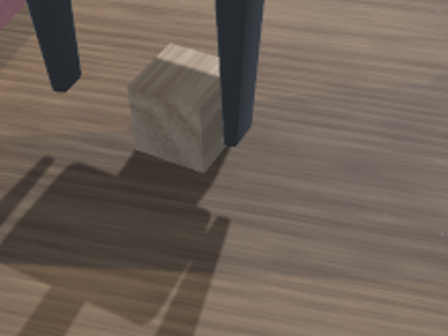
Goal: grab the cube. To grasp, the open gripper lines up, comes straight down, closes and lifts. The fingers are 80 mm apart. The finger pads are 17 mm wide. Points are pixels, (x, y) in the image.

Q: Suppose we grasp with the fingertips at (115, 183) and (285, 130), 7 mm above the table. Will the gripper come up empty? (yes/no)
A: yes
